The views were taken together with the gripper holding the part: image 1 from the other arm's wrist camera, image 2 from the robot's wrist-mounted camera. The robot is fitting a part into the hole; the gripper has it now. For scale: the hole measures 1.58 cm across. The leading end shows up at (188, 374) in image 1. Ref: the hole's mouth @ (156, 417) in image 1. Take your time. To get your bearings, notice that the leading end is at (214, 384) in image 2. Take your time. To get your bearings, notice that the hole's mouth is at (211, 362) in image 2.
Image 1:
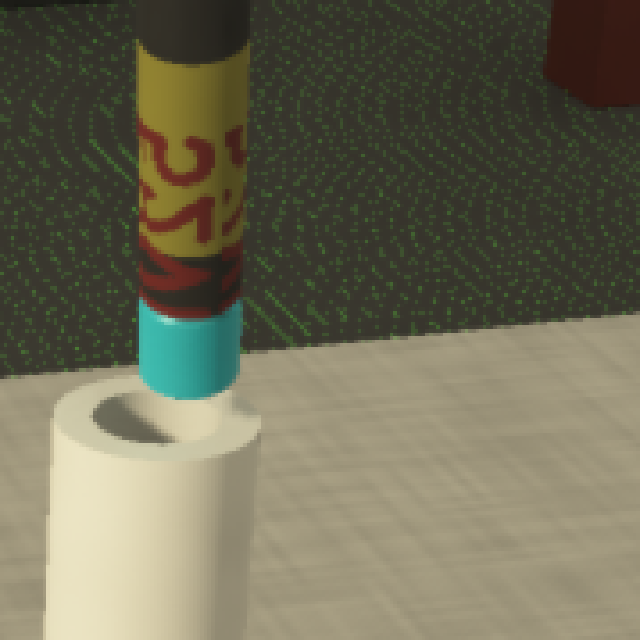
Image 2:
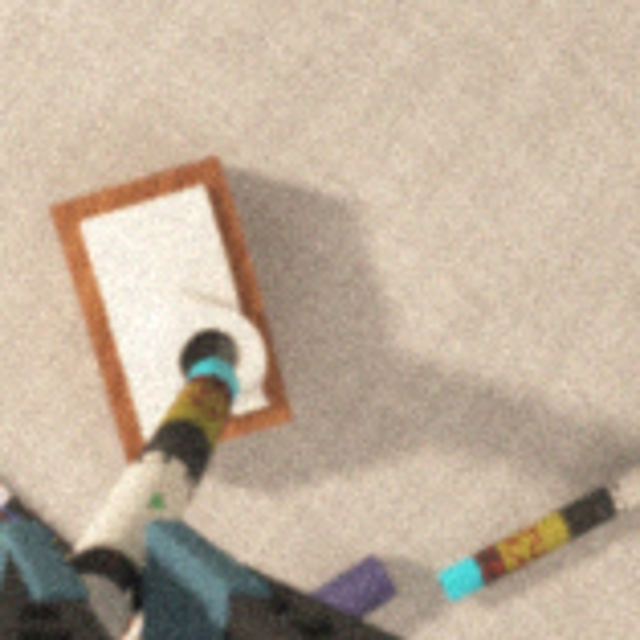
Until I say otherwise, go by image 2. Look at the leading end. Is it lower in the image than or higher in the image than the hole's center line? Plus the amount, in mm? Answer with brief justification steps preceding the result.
Leading end at (214, 384), hole at (211, 362)
Gap along the axis ≈ 6.8 mm
Pushed straight in, it lands at (210, 380)
Its miss has a component of 17.9 px toward the bottom of the picture
Scale that way ≈ 4.32 px/mm
Offset = 17.9 / 4.32 = 4.1 mm
So: 4.1 mm lower
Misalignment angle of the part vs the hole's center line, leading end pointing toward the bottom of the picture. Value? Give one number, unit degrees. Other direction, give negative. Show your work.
Leading end at (214, 384)
50 mm back along its center line: (177, 453)
If it were straight, that would be at (252, 425)
The difference has a component of 32.7 px toward the bottom of the picture
At about 5.46 px/mm, that's 32.7 / 5.46 = 6.0 mm
Its back end leans asin(6.0 / 50) = 7° that way, so its leading end points toward the top of the picture
So: -7
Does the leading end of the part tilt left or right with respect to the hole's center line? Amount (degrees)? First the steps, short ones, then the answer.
Leading end at (214, 384)
50 mm back along its center line: (177, 453)
If it were straight, that would be at (252, 425)
The difference has a component of 70.9 px left
At about 5.38 px/mm, that's 70.9 / 5.38 = 13.2 mm
Its back end leans asin(13.2 / 50) = 15° that way, so its leading end points right
So: 15° right
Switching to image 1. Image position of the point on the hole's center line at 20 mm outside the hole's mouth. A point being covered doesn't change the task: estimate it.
(165, 263)
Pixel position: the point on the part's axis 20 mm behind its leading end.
(190, 240)
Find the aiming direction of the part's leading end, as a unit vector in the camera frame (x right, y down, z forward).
[0.10, 0.70, 0.70]
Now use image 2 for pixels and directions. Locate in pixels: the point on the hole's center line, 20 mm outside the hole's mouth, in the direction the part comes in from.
(224, 374)
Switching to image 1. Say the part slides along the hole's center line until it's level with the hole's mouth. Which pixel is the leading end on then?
(185, 425)
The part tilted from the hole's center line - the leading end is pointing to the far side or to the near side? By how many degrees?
17° to the far side
